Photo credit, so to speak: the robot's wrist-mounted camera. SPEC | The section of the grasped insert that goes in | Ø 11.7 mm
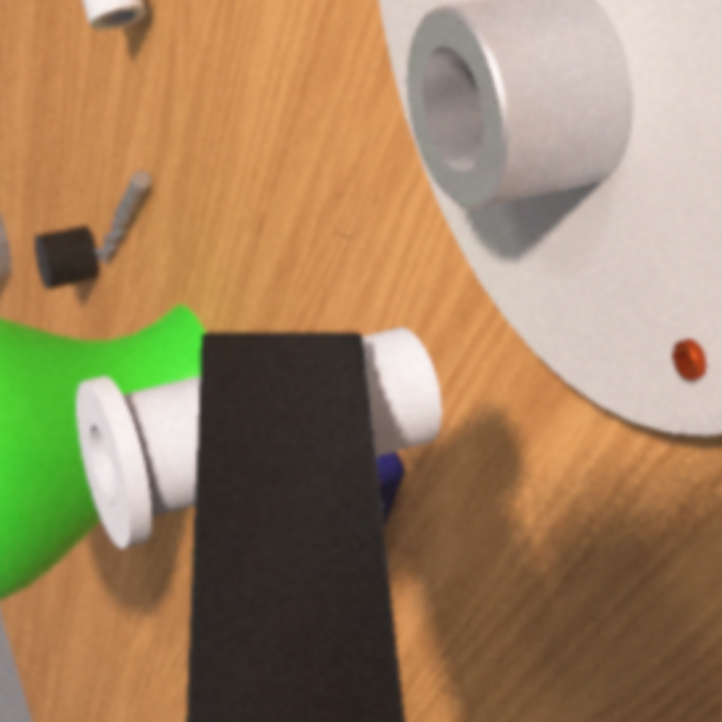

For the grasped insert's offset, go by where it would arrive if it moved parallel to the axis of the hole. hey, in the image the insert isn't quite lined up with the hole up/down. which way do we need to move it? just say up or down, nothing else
up
